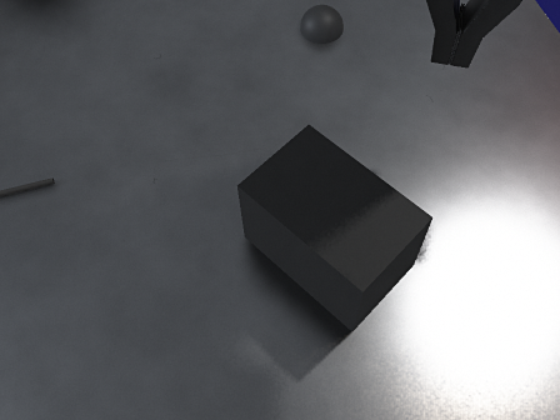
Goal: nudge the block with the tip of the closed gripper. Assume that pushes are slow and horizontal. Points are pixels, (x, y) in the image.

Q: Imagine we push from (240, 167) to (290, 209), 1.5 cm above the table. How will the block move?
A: It slides along with almost no turn.
